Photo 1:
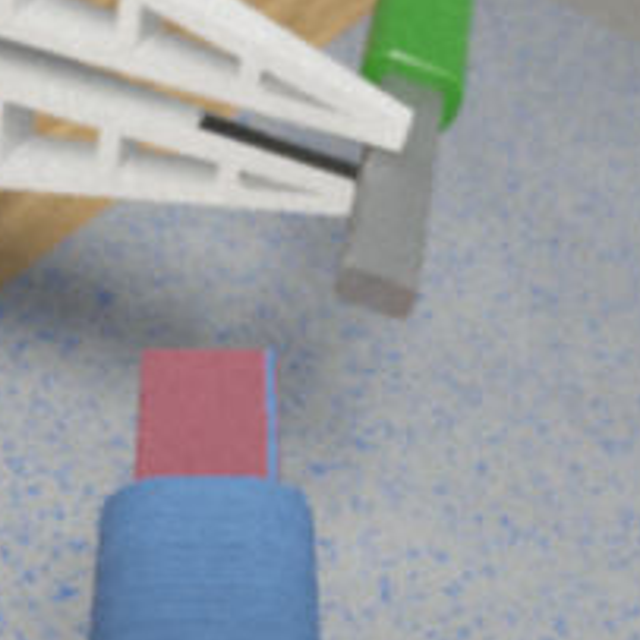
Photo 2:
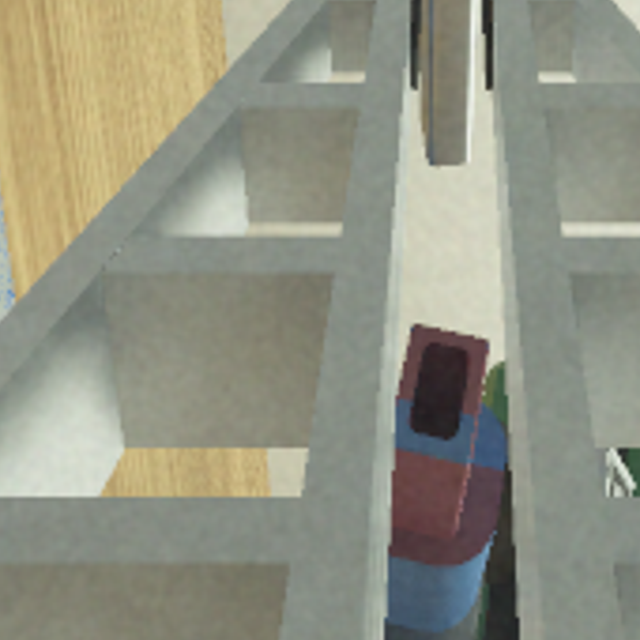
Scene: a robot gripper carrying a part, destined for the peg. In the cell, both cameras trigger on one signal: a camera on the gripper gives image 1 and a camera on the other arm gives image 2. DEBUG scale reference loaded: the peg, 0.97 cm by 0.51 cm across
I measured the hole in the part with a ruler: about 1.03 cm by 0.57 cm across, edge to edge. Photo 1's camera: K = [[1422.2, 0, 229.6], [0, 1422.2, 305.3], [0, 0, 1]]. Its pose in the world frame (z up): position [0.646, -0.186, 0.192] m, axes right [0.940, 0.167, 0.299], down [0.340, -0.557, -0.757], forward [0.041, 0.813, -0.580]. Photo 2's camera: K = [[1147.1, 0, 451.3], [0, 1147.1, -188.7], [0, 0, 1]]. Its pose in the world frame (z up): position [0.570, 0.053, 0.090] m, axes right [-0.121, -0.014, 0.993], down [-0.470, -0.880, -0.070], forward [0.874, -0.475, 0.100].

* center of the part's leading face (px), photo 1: x=209, y=379
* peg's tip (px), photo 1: x=375, y=293
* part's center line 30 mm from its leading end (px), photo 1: x=206, y=610
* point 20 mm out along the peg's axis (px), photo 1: x=358, y=399
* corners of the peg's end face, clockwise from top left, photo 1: x=345, y=263, x=421, y=292, x=405, y=323, x=330, y=294
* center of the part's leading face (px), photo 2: x=440, y=389
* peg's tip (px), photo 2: x=444, y=134
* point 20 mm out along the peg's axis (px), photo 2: x=441, y=255
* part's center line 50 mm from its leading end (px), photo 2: x=413, y=551
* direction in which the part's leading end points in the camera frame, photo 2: [0.08, -0.77, -0.63]
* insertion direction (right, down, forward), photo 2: [0.02, -0.88, -0.47]
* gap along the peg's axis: 23.1 mm
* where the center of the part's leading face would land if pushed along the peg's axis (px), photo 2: x=443, y=246
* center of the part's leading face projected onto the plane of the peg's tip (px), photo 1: x=245, y=260
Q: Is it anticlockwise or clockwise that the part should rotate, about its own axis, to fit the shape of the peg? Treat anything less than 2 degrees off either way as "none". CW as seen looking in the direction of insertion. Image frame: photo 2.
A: clockwise
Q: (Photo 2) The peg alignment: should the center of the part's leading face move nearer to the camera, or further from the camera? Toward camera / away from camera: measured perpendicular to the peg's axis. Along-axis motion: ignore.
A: further
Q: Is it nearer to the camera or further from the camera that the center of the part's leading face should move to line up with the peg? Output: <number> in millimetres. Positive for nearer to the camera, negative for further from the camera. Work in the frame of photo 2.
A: -16.1
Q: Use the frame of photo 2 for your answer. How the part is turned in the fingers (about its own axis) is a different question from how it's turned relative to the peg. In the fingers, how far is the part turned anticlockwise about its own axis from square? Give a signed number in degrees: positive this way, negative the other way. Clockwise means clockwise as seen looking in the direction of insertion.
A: 0
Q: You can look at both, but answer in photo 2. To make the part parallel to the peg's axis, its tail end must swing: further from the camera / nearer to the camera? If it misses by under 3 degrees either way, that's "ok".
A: nearer
